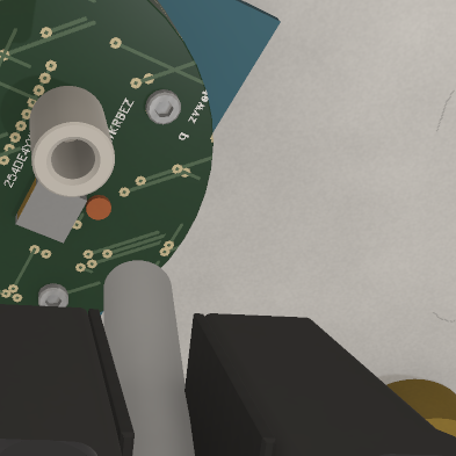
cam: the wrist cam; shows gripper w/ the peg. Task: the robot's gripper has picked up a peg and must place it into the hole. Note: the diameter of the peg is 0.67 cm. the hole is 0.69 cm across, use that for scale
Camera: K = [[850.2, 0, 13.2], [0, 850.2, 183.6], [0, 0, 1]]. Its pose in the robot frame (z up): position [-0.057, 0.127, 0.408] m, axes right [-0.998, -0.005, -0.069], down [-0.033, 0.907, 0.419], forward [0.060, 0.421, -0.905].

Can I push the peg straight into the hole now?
No. Swing the peg's rear end 5° right and 3° away from the camera, pivoting on its tip. Move the peg 4.6 mm left and 8.8 mm away from the camera. Then slide it straight in.
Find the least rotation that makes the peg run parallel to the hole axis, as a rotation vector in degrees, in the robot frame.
[-2, -6, 0]
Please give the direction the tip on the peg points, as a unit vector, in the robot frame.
[-0.03, 0.00, -1.00]
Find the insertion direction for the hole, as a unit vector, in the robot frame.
[0.07, -0.03, -1.00]
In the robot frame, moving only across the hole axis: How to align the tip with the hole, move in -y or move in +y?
+y
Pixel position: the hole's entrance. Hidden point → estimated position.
(73, 161)
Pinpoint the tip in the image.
(137, 287)
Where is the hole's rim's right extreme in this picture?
(95, 157)
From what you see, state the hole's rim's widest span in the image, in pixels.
44 px
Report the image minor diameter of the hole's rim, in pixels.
40 px
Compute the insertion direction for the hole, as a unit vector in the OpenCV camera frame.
[-0.01, -0.45, 0.89]
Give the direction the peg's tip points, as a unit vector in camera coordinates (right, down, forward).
[0.10, -0.42, 0.90]
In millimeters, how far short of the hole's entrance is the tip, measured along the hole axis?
49.5 mm
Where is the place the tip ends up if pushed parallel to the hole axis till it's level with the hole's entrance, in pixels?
(93, 104)
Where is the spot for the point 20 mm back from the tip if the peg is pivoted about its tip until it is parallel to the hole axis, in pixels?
(172, 430)
